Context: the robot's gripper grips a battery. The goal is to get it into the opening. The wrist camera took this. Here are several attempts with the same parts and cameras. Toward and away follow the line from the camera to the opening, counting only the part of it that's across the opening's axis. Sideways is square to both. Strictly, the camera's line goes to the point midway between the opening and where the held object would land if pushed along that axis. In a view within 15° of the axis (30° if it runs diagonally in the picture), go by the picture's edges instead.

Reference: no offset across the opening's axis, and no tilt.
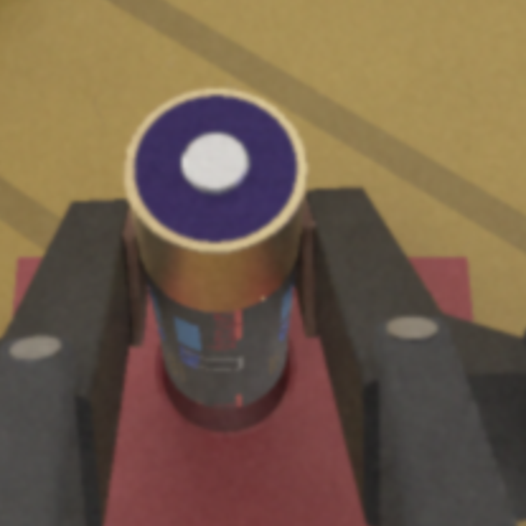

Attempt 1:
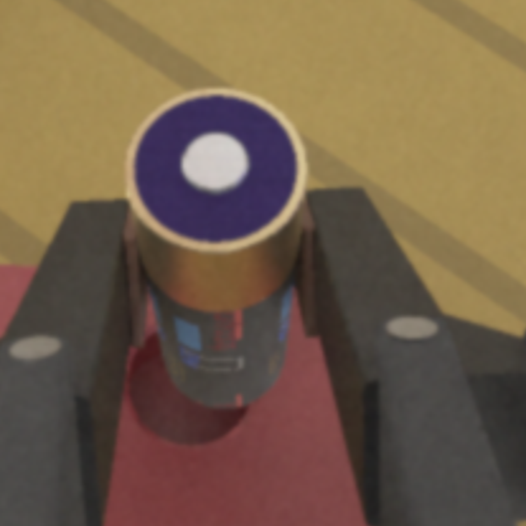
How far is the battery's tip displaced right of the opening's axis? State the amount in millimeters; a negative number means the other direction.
+3.7

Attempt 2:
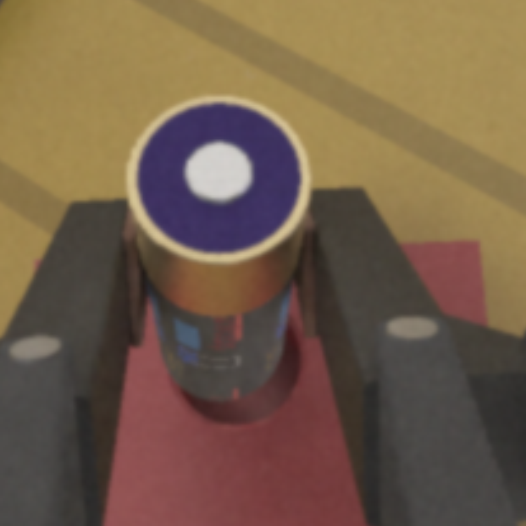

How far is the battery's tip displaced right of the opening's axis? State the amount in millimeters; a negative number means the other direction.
-0.9

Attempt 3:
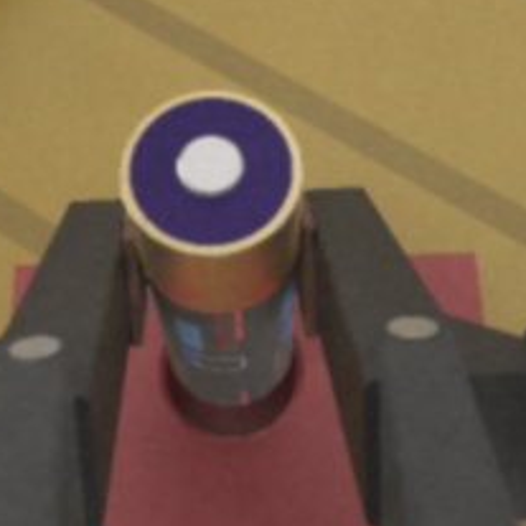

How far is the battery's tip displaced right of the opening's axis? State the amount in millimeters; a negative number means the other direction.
-0.1

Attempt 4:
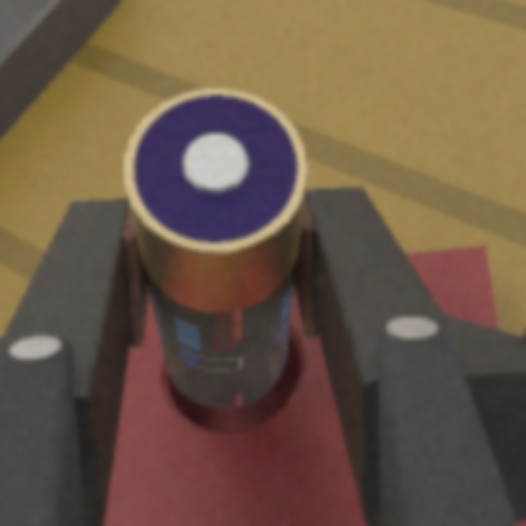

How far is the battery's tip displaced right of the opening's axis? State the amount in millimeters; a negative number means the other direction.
-0.1
